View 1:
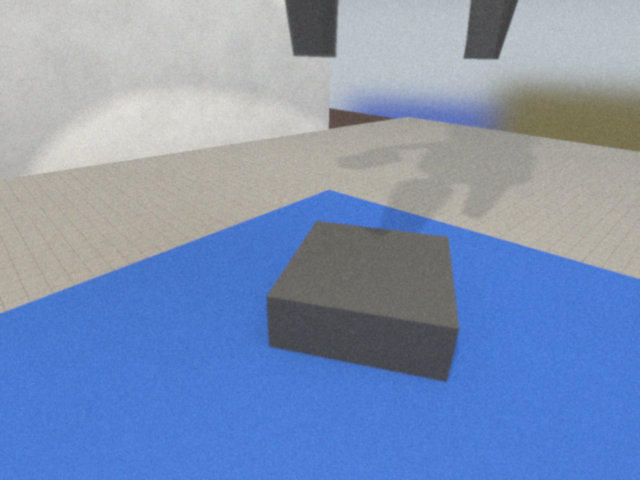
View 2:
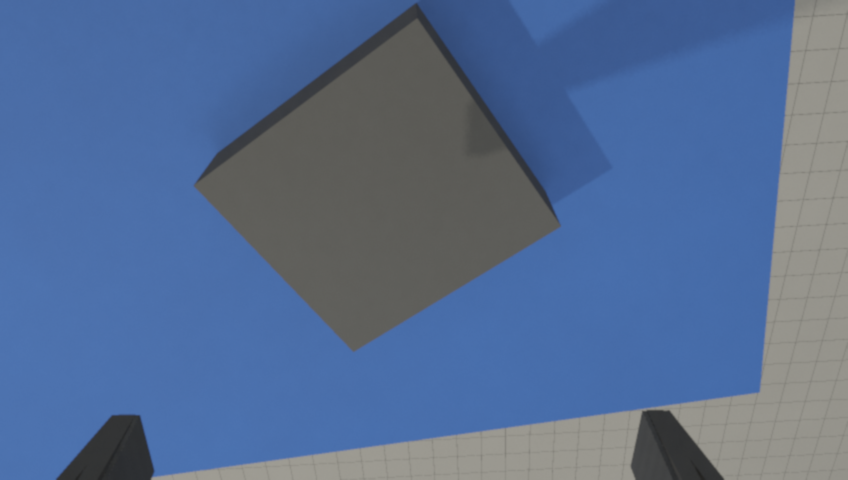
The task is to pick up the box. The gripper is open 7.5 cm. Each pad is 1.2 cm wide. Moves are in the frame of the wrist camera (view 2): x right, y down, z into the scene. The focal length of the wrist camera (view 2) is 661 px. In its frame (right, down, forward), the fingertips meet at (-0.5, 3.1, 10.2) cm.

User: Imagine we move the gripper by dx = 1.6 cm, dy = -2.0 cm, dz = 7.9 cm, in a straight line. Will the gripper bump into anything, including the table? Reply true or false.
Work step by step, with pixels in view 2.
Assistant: Path of the gripper's tip: (393, 441) to (463, 280)
Height above the table: 9.5 cm to 1.6 cm
After 7.7 cm, a finger hits the box at (316, 269).
Answer: true

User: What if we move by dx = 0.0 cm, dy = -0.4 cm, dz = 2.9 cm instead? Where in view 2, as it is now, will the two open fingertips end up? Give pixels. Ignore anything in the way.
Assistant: (207, 376) and (586, 373)

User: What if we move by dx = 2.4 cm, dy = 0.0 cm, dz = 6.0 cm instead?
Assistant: (347, 368) and (654, 365)
